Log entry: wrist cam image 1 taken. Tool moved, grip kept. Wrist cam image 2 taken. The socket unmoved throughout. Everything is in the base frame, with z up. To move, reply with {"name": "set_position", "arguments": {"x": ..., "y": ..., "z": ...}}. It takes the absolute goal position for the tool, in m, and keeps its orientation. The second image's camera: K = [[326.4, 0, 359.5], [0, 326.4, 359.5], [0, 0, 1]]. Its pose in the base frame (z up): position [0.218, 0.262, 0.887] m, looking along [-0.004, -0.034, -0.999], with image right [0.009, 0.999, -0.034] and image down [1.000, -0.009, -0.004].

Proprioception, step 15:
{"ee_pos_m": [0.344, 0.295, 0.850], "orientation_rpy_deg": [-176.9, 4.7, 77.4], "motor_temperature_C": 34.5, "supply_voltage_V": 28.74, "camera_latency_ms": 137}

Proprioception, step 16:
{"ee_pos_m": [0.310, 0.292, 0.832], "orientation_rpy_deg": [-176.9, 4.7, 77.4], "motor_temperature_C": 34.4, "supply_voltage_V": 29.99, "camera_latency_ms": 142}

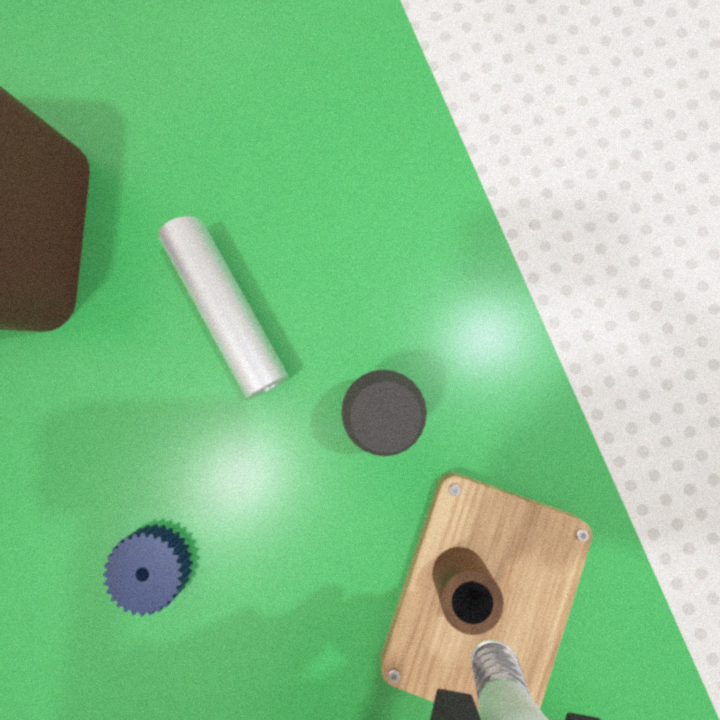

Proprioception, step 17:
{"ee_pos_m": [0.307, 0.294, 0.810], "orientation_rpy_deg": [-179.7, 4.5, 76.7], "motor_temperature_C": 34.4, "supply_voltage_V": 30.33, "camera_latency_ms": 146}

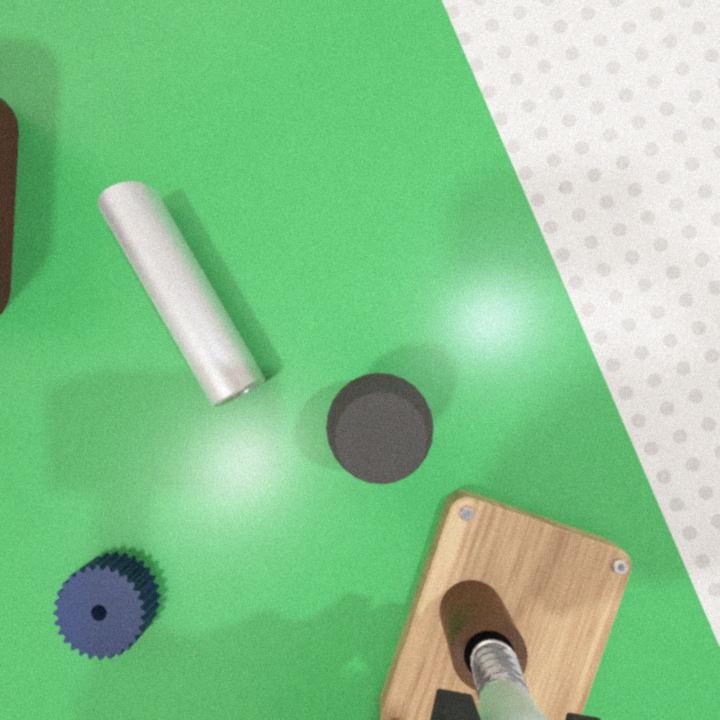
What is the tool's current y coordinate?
0.294 m
